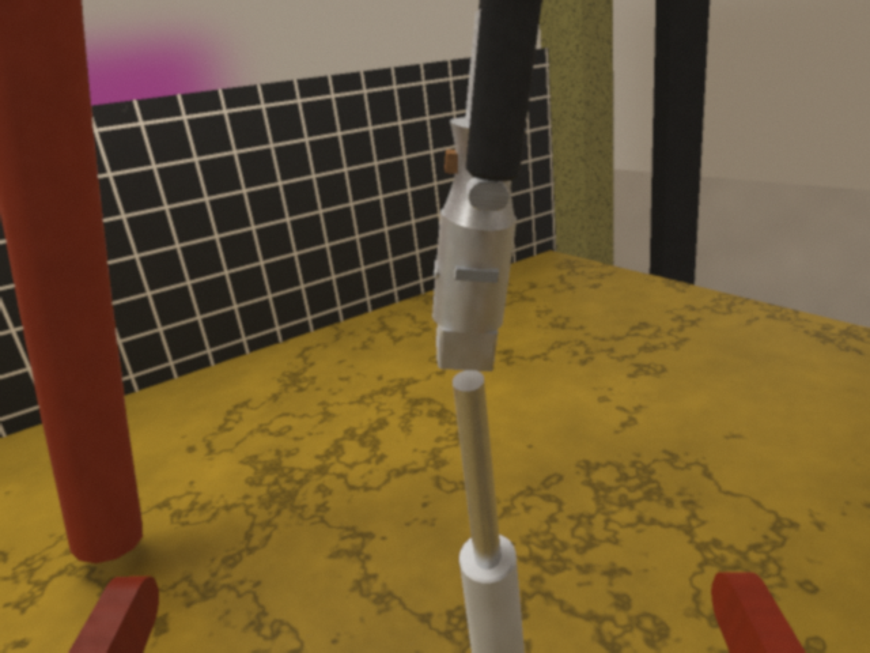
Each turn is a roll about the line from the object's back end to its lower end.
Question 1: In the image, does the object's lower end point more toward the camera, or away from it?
away
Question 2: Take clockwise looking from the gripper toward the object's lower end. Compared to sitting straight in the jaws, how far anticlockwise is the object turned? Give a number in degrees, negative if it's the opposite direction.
4
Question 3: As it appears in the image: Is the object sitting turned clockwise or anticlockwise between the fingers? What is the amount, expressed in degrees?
anticlockwise, 4 deg
